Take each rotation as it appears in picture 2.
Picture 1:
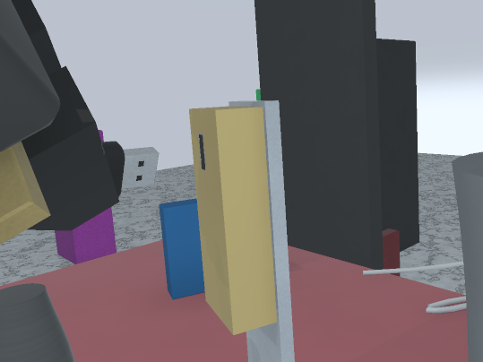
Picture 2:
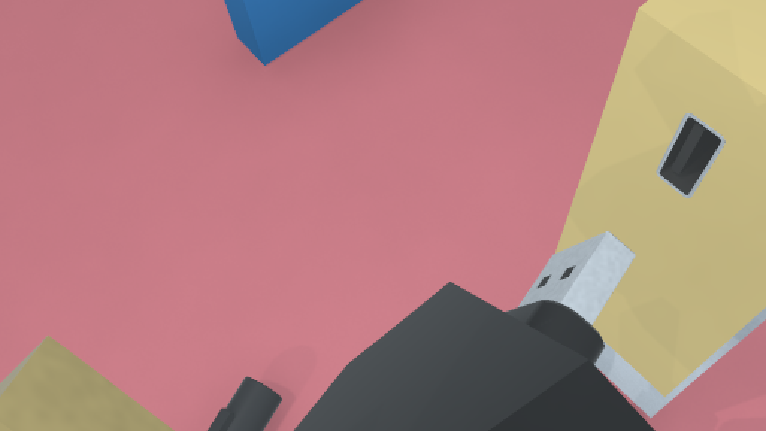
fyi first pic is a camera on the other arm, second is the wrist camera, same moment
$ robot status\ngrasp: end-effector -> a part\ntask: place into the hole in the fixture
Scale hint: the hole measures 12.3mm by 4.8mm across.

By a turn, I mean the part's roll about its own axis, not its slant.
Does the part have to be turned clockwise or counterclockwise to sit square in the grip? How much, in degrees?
Clockwise, 13.9 degrees
